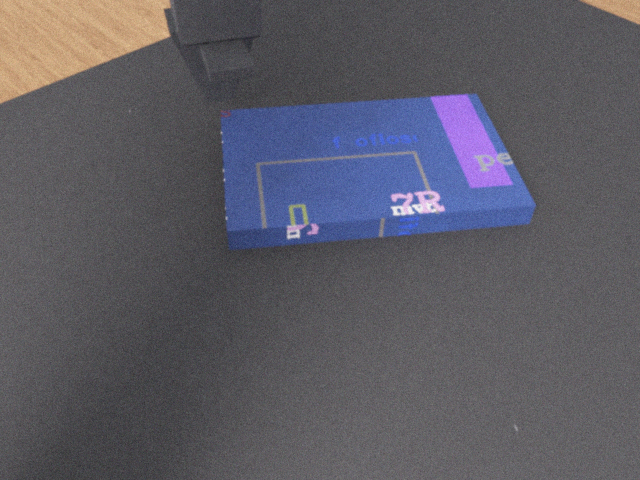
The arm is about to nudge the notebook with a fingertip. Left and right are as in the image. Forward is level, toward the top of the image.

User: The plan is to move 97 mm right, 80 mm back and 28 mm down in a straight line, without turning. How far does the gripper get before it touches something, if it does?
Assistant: About 27 mm
